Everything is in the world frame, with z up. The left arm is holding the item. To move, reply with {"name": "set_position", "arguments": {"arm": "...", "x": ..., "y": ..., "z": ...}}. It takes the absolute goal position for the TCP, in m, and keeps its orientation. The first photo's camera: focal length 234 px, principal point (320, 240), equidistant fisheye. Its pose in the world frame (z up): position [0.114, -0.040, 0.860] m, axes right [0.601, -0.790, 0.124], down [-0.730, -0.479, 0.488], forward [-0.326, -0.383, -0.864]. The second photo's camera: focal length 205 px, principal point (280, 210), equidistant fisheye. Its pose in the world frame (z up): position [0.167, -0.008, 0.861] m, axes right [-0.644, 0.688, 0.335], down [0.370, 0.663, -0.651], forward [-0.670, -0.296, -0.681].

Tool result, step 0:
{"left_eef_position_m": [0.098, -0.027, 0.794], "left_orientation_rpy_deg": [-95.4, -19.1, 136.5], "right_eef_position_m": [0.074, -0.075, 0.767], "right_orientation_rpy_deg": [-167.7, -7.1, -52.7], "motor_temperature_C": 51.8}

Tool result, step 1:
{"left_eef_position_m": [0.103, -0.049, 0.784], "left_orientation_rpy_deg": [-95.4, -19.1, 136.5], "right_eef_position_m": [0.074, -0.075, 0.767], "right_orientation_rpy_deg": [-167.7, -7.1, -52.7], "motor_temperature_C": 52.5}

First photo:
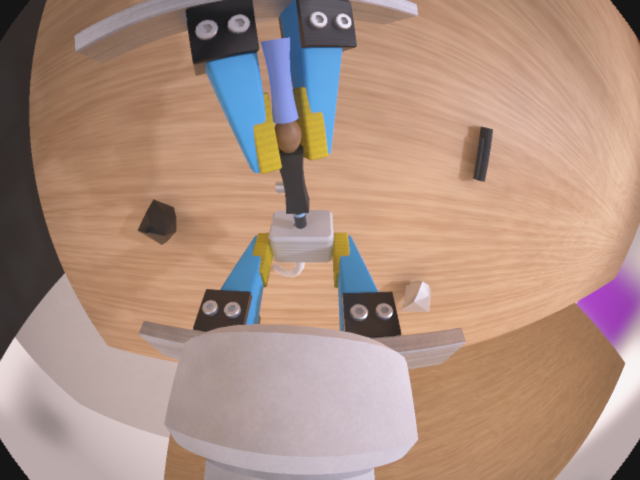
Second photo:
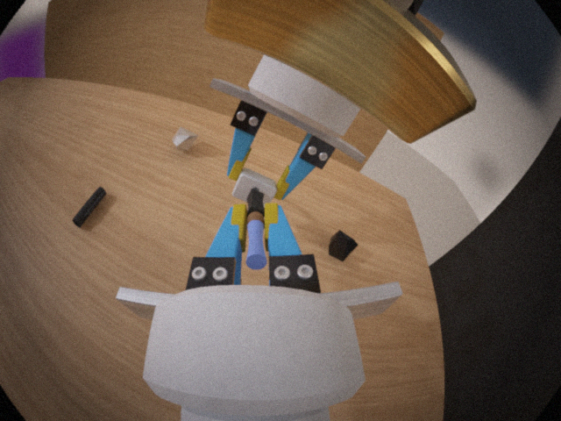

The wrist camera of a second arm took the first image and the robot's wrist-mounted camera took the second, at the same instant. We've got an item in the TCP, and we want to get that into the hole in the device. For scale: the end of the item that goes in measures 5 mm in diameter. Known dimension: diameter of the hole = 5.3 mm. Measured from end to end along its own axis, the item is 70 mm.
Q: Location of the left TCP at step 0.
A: [0.098, -0.027, 0.794]
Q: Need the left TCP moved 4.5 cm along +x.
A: {"name": "set_position", "arguments": {"arm": "left", "x": 0.148, "y": -0.049, "z": 0.784}}
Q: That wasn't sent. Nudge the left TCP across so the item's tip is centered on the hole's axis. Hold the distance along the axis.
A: {"name": "set_position", "arguments": {"arm": "left", "x": 0.103, "y": -0.048, "z": 0.781}}
